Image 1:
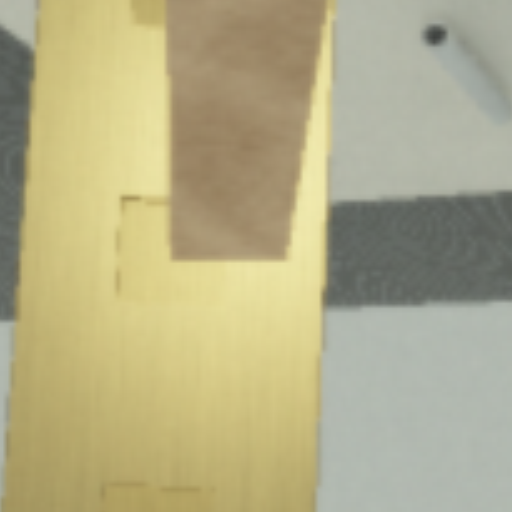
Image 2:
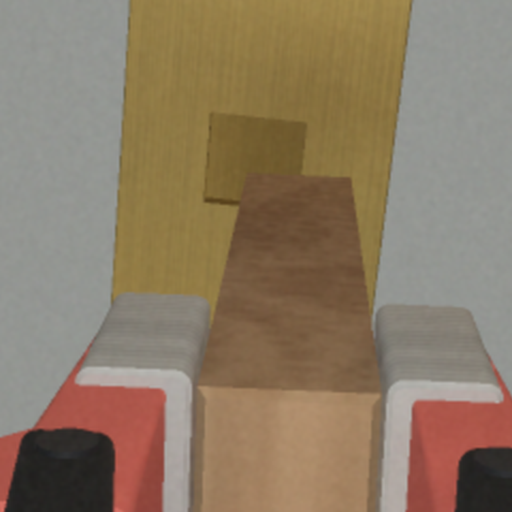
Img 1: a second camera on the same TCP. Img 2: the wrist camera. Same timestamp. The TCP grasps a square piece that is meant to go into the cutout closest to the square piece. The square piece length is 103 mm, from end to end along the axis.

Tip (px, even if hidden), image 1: (227, 209)
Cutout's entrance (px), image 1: (172, 250)
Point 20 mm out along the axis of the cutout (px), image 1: (166, 218)
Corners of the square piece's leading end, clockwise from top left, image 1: (175, 161), (278, 161), (281, 257), (175, 257)
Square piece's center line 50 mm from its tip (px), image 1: (238, 41)
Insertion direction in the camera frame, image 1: [0.02, 0.20, 0.98]
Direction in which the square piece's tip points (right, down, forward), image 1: [-0.02, 0.33, 0.94]
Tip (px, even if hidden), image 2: (296, 224)
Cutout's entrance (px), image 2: (254, 162)
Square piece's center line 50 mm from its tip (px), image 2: (292, 313)
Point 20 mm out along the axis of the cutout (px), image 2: (245, 200)
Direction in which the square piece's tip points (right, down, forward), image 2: [0.01, -0.18, 0.98]
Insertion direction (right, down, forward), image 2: [0.05, -0.32, 0.95]
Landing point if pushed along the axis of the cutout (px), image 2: (304, 169)
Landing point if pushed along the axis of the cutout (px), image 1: (229, 254)
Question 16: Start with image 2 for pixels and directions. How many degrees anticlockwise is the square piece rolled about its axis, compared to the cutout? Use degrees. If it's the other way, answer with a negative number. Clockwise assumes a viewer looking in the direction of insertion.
3
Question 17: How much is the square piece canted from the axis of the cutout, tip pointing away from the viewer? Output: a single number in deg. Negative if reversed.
8
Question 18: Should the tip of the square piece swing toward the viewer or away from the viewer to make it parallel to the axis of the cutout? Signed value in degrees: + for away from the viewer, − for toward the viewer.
-8
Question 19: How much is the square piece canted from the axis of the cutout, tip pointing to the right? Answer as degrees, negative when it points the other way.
-1
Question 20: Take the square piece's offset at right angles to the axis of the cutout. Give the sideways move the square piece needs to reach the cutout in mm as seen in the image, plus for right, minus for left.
-9.2 mm
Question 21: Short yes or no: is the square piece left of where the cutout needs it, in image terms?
No
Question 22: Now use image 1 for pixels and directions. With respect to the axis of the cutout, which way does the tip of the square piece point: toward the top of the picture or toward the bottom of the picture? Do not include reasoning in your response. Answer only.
Down
